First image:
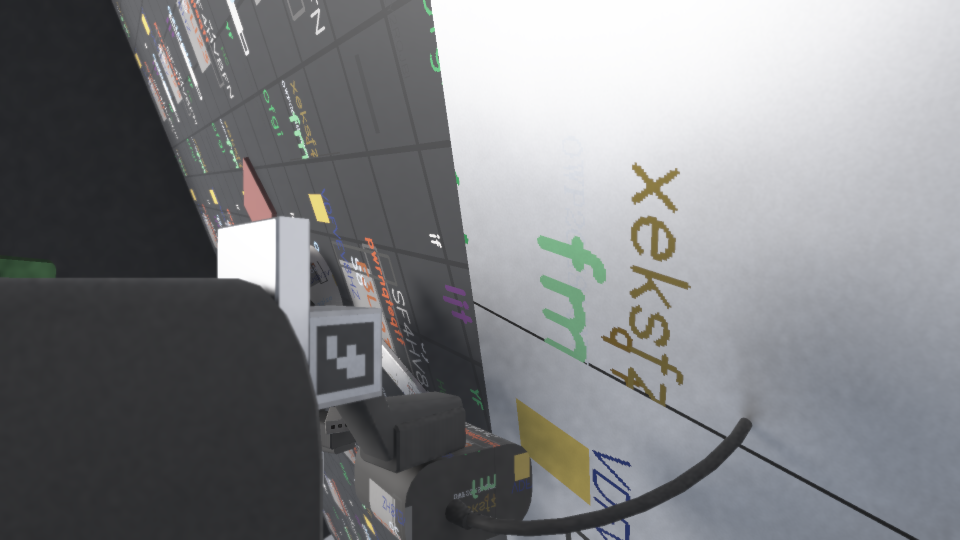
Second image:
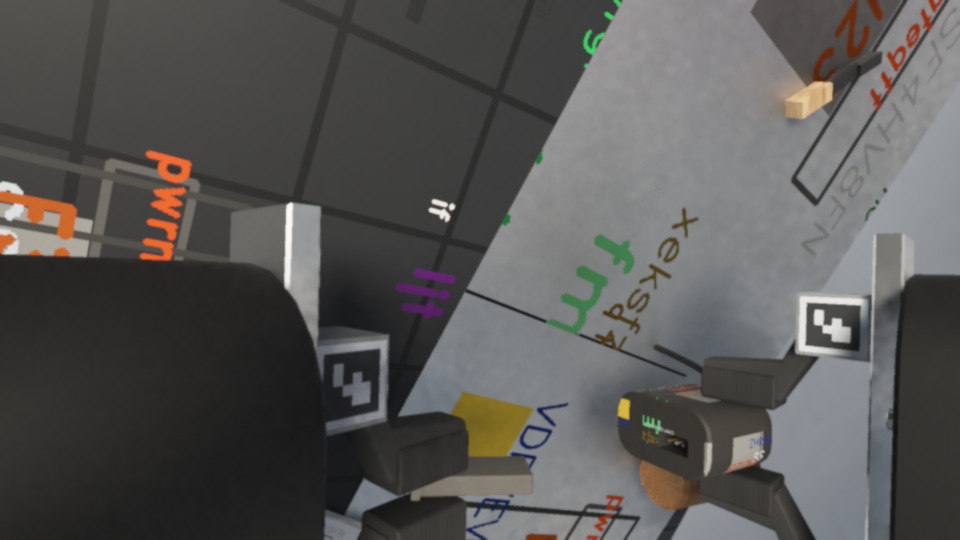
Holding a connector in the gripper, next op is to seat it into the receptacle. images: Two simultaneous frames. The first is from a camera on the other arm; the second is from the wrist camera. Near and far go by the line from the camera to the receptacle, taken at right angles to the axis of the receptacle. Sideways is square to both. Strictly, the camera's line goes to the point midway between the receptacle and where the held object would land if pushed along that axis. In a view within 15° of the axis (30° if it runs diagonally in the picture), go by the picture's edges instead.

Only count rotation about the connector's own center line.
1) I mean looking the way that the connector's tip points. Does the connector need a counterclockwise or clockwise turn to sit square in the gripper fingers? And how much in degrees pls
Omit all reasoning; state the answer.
counterclockwise, 5.3°
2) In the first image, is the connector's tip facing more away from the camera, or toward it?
toward
